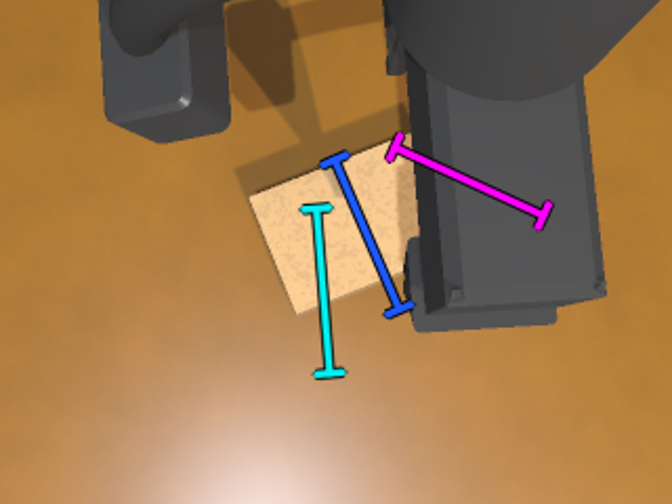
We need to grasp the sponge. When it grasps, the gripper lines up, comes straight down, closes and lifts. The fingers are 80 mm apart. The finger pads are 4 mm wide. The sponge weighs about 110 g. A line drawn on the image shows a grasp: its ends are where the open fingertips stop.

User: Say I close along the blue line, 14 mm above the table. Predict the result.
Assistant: It's held firmly, and lifts cleanly.
